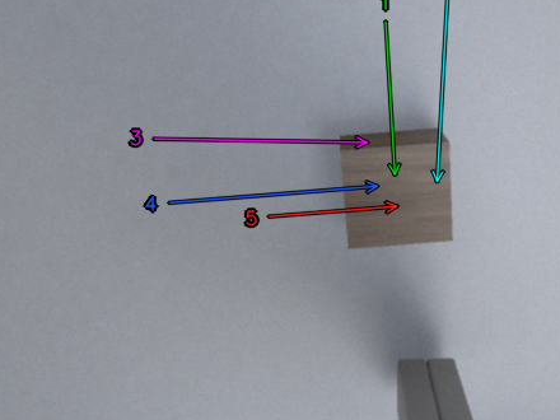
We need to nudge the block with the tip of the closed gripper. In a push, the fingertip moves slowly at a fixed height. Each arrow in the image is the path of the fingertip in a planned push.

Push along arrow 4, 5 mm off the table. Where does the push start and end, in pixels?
From (169, 202) to (377, 186)

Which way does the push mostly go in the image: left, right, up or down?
right

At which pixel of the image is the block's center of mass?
(394, 186)

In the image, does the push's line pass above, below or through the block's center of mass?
Through it

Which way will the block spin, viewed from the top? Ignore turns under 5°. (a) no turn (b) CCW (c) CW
a
